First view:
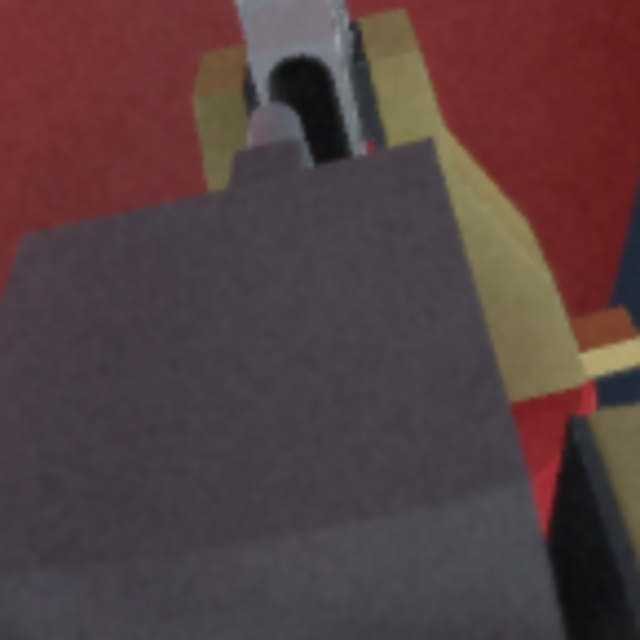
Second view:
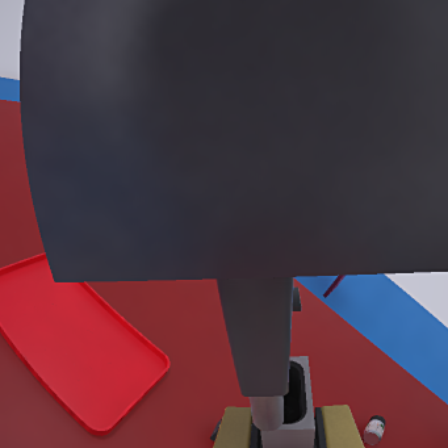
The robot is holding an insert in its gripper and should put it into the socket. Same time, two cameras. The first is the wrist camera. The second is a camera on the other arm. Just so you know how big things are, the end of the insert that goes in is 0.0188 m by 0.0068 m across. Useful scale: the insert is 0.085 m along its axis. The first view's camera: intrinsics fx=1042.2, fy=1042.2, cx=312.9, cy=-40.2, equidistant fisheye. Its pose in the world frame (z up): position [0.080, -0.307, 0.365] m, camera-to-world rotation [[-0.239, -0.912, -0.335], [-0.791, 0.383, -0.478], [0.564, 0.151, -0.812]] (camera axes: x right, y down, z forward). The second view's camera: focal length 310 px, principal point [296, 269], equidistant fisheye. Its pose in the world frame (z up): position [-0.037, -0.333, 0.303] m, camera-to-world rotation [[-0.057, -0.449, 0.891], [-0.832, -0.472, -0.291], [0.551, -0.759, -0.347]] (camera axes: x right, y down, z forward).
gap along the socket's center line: 1.0 mm
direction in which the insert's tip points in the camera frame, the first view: [-0.04, -0.34, 0.94]

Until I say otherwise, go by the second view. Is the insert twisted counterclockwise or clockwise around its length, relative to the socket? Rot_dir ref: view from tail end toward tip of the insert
counterclockwise

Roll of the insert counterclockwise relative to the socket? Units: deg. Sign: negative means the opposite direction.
+2
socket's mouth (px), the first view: [310, 123]
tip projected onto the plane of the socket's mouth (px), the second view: [268, 402]
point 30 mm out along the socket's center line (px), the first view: [321, 253]

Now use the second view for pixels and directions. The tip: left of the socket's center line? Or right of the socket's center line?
left

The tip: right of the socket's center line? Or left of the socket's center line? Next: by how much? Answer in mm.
left, 4.6 mm
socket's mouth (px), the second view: [286, 389]
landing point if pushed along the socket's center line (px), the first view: [286, 155]

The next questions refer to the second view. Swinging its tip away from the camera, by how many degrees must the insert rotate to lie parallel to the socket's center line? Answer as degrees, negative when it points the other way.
0
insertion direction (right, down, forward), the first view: [-0.04, -0.34, 0.94]

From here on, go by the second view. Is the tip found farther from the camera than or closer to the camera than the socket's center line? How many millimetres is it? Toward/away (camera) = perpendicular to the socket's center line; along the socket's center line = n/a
closer, 3.9 mm

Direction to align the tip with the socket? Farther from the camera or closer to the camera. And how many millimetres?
farther, 3.9 mm

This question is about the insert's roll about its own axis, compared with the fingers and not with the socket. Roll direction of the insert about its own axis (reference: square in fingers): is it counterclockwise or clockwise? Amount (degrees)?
counterclockwise, 14 degrees
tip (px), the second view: [268, 399]
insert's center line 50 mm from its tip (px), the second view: [255, 170]
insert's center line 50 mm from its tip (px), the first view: [296, 419]
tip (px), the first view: [286, 159]

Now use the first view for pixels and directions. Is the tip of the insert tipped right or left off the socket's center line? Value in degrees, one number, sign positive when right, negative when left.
0
